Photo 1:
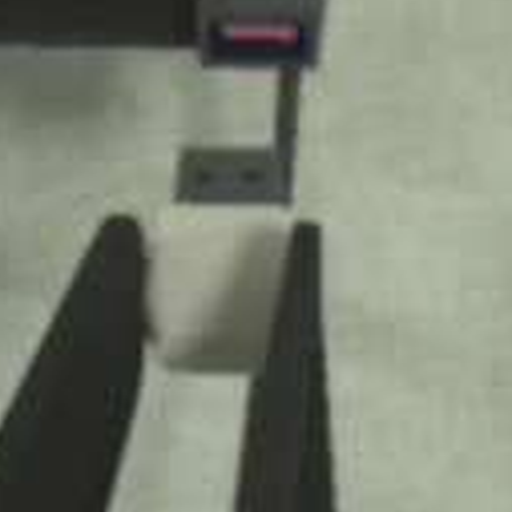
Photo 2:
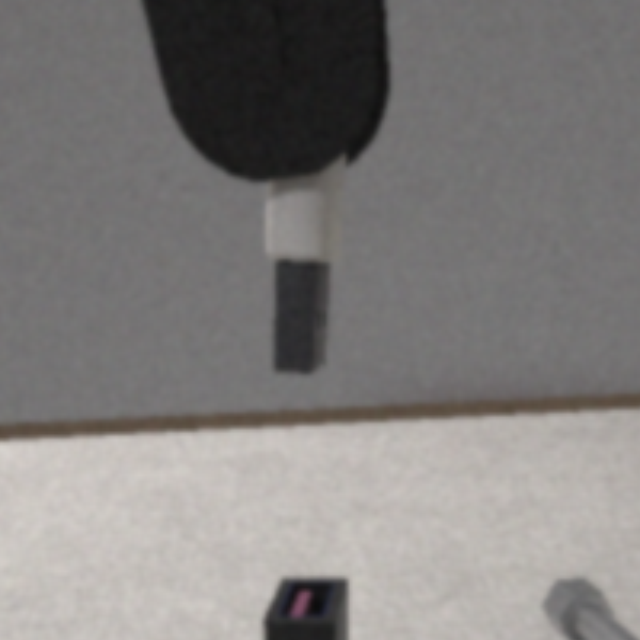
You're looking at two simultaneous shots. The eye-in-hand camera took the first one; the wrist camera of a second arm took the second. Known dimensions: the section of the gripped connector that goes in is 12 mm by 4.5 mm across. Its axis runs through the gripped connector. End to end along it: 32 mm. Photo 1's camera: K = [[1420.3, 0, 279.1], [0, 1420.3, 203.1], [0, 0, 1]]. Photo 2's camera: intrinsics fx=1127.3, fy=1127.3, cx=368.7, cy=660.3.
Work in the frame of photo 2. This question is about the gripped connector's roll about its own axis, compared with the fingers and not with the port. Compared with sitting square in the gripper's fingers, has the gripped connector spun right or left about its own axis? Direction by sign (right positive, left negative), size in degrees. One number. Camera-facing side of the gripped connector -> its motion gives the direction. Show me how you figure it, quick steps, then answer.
Across its tip, its midline runs from (281,367) to (319,370)
Square in the fingers, that would run from (281,367) to (319,369)
So it's rolled about 1° left
Answer: -1
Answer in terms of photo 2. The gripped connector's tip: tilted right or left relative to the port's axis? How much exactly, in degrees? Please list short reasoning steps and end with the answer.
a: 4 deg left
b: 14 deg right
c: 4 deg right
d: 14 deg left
Tip at (300,368)
10 mm back along its center line: (303,278)
If it were straight, that would be at (297,278)
The difference has a component of 5.9 px right
At about 8.78 px/mm, that's 5.9 / 8.78 = 0.7 mm
Its rear end leans asin(0.7 / 10) = 4° that way, so its tip points left
Answer: a
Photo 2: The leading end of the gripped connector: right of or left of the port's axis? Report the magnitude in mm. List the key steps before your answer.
Tip at (300,368), port at (307,598)
Gap along the axis ≈ 28.8 mm
Pushed straight in, it lands at (307,599)
Its miss has a component of 0.3 px left
Scale that way ≈ 7.86 px/mm
Offset = 0.3 / 7.86 = 0.0 mm
Answer: 0.0 mm
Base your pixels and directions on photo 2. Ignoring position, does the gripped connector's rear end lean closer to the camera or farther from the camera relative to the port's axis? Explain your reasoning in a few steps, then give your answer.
If it were straight, the gripped connector would be seen about 81° from end-on
It's seen about 85° from end-on
Its rear end leans 85 - 81 = 4° farther from the camera, so its tip points closer to the camera
Answer: Farther
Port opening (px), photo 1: (257,41)
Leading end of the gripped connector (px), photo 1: (231,161)
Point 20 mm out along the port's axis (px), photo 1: (241,121)
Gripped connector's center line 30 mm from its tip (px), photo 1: (217,342)
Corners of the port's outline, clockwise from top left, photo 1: (209,22), (305,24), (305,59), (211,57)
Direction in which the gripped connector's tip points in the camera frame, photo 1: [0.02, -0.63, 0.77]
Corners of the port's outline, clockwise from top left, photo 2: (293,581), (333,582), (322,617), (279,616)
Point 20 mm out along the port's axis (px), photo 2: (303,442)
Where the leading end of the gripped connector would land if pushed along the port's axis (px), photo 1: (256,41)
